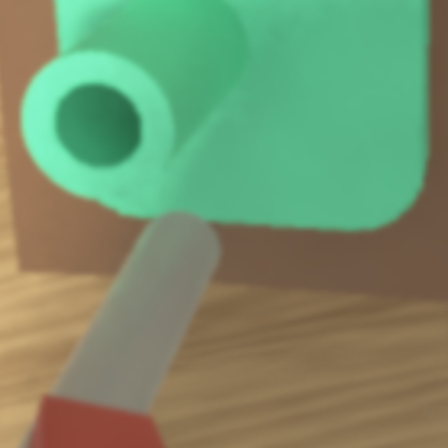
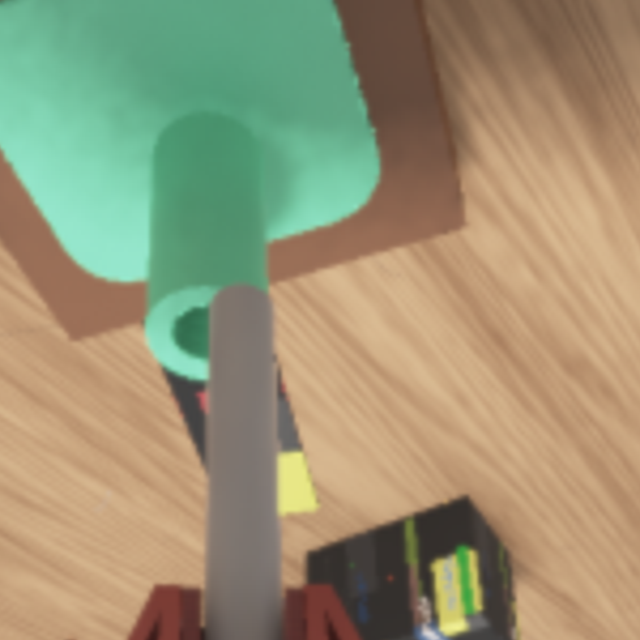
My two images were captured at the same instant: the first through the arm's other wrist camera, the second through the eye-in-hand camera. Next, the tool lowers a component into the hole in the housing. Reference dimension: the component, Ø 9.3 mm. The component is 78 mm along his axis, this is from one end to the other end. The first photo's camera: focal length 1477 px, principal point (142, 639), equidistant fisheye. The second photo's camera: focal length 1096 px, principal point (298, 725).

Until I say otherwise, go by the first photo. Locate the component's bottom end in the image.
(181, 247)
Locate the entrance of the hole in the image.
(96, 126)
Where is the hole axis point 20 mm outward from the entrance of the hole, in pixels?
(40, 181)
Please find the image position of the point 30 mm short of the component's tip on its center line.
(118, 366)
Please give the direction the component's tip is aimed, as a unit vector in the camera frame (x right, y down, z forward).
[0.23, -0.62, 0.75]
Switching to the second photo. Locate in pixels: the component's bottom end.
(241, 311)
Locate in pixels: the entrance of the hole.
(207, 335)
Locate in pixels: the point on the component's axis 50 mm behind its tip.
(243, 603)
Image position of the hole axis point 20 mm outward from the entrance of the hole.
(207, 435)
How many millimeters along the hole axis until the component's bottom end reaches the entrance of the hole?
11.7 mm
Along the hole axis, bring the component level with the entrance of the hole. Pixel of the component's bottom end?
(240, 251)
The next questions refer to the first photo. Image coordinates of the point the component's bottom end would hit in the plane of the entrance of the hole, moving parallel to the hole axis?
(206, 212)
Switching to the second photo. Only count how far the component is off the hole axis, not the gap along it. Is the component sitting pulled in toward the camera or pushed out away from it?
Pulled in toward the camera, 16.3 mm.
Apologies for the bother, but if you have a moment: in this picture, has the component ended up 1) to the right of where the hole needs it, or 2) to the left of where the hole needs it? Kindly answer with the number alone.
1
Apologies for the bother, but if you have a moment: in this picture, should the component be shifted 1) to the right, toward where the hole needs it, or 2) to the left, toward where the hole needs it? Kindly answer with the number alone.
2
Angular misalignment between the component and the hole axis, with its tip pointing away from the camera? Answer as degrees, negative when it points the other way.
4
